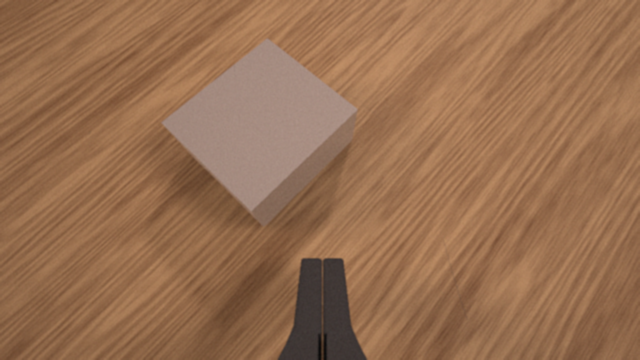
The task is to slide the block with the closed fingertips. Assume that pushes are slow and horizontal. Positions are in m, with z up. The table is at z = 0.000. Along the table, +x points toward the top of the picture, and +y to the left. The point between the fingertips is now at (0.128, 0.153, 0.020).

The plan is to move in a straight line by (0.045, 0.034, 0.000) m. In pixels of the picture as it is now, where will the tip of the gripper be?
(245, 173)

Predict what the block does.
It slides, and turns clockwise by about 25° (seen from above).

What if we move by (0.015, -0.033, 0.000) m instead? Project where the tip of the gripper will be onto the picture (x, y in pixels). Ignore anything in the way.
(403, 241)

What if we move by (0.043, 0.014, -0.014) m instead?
(293, 188)

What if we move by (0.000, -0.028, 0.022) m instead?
(406, 275)
